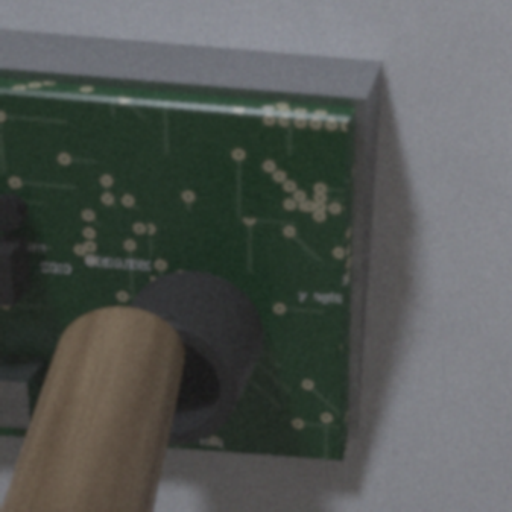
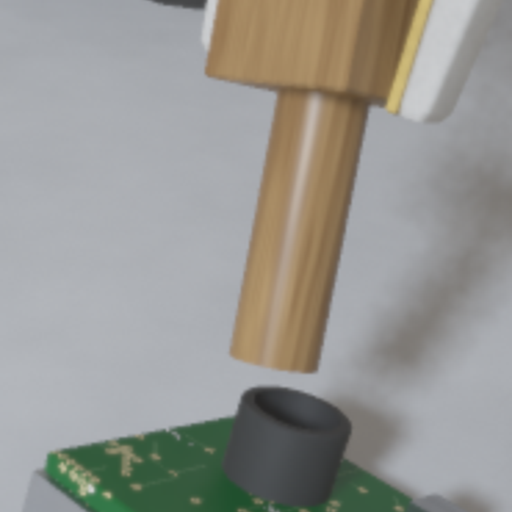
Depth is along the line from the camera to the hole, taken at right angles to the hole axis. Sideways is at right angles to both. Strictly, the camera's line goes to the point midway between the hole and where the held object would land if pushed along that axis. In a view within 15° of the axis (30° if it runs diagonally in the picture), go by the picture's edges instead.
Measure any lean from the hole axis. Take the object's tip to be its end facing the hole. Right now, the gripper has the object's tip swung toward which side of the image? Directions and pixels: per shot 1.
Left

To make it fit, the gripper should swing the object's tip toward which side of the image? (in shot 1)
Right

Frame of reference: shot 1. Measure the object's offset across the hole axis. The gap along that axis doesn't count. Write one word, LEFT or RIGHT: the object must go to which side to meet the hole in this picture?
RIGHT

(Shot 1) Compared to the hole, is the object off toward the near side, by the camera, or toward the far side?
Toward the near side, 10 mm.

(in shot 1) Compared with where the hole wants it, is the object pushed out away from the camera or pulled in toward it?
Pulled in

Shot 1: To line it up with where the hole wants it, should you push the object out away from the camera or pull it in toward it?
Push out
